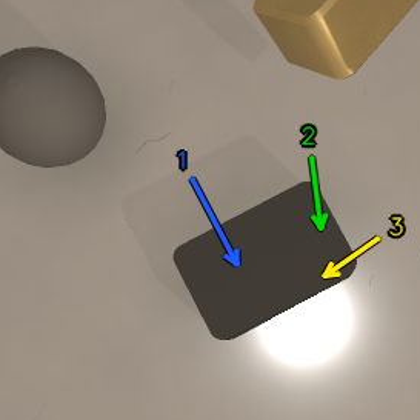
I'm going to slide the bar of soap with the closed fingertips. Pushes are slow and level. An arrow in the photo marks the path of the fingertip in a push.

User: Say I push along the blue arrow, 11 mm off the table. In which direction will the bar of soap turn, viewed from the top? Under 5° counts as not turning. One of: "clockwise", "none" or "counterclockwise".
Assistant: counterclockwise
